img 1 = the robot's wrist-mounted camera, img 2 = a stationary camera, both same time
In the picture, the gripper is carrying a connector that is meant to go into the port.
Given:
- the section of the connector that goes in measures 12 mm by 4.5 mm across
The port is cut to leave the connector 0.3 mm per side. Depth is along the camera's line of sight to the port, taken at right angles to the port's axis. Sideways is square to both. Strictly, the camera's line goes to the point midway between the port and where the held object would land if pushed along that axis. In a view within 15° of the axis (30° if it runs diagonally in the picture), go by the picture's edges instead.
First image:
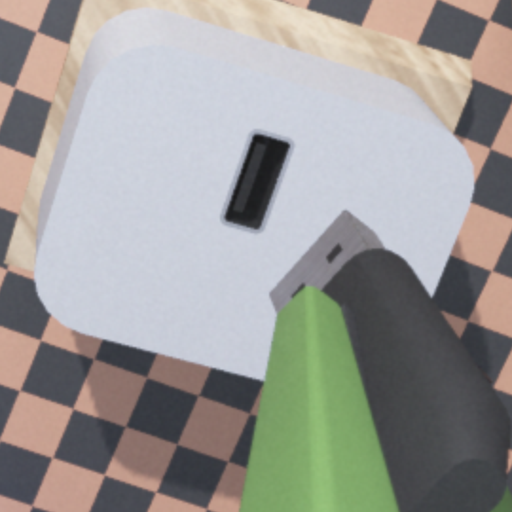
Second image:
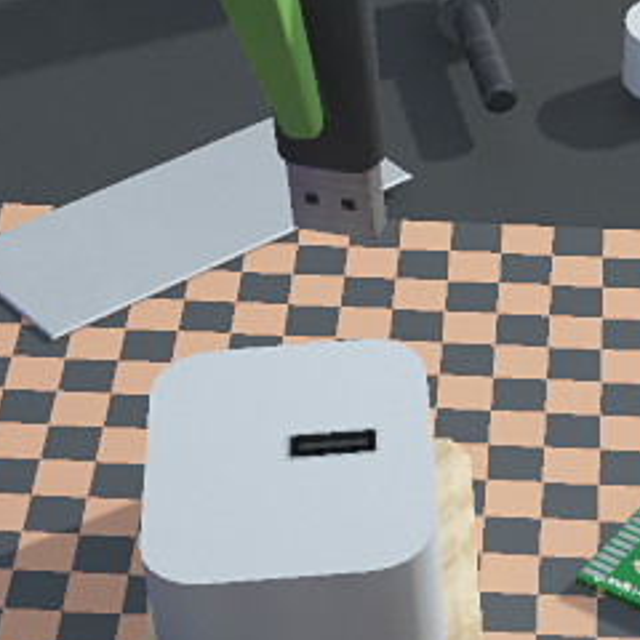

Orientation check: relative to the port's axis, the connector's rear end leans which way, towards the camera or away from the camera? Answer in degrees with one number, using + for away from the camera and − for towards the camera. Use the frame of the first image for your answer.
1

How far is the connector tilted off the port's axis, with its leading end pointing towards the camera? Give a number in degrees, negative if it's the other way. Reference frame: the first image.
1

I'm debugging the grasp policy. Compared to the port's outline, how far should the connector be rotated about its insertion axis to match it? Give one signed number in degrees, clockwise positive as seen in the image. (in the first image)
-22°

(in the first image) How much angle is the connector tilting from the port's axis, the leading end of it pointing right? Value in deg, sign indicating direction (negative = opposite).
-1

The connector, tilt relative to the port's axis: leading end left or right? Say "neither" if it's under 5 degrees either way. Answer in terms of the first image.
neither

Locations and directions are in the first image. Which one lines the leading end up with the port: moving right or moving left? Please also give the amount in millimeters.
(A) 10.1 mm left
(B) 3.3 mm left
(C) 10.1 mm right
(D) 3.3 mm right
B

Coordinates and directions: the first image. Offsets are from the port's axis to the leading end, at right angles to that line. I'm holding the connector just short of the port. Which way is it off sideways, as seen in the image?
Right.

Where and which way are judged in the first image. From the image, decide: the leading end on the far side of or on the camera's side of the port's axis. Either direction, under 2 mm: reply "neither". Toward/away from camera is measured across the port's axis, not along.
camera's side

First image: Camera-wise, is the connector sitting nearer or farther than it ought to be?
nearer
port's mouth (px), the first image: (256,181)
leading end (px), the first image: (321,263)
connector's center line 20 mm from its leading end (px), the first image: (366,351)
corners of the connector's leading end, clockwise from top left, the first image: (344,207), (376,232), (299,317), (267,293)
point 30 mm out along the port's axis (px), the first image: (291,272)
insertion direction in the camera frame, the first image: [-0.07, -0.33, 0.94]
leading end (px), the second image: (340,225)
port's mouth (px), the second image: (332,443)
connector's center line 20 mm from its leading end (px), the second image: (326,103)
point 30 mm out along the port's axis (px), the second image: (311,274)
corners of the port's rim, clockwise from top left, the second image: (288,436), (375,429), (376,451), (288,458)
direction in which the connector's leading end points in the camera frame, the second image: [0.08, 0.77, 0.63]
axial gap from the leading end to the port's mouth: 37.8 mm
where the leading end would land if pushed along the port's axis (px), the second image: (364,442)
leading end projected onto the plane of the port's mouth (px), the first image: (271,150)
